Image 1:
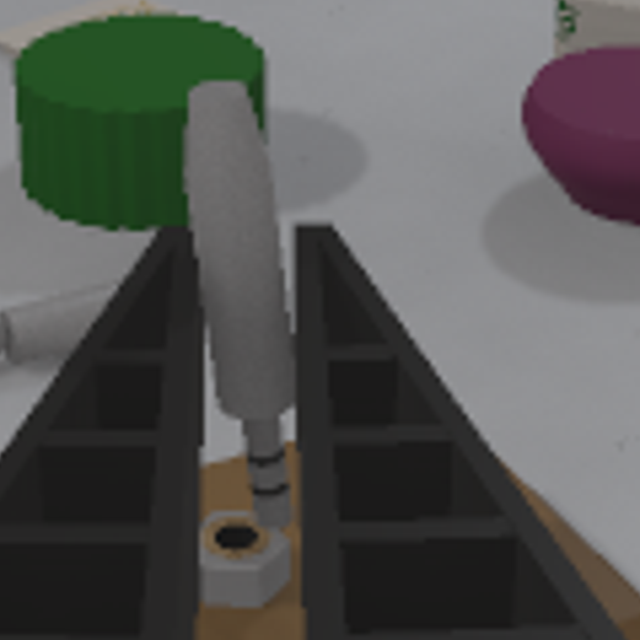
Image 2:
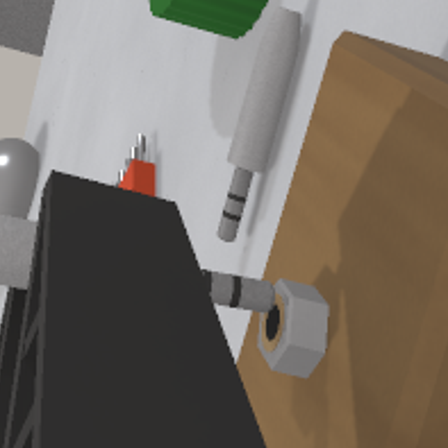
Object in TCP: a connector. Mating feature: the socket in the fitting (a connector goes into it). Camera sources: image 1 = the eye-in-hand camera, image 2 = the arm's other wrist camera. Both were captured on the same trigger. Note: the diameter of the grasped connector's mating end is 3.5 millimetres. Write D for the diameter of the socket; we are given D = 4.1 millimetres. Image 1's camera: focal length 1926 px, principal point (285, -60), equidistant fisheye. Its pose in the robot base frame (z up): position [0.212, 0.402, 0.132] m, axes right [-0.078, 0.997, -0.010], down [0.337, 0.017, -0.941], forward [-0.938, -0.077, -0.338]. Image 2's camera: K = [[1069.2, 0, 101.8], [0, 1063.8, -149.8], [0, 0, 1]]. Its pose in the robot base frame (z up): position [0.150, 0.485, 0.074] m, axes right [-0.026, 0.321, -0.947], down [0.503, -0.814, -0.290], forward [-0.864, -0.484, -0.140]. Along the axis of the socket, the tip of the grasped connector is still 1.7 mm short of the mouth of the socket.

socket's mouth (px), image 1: (235, 537)
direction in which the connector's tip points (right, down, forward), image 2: [0.97, 0.21, 0.09]
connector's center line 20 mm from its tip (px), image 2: (103, 268)
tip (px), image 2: (271, 298)
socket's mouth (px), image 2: (272, 322)
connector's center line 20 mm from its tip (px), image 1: (250, 341)
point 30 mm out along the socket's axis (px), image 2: (28, 262)
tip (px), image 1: (274, 522)
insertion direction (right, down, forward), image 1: [0.01, 0.94, 0.34]

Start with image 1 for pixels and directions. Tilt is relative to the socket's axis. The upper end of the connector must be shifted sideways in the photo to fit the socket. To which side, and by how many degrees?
Right, 5.4°

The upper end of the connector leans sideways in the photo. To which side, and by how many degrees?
Left, 5.4°

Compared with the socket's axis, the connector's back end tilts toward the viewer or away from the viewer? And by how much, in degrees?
0.6° away
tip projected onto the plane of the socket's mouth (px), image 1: (275, 536)
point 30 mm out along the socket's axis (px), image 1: (228, 258)
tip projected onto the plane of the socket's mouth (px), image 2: (285, 301)

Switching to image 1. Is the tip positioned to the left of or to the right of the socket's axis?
right

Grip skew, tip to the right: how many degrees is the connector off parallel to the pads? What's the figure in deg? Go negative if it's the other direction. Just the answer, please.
+5.4

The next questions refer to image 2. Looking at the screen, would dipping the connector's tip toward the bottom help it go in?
Yes
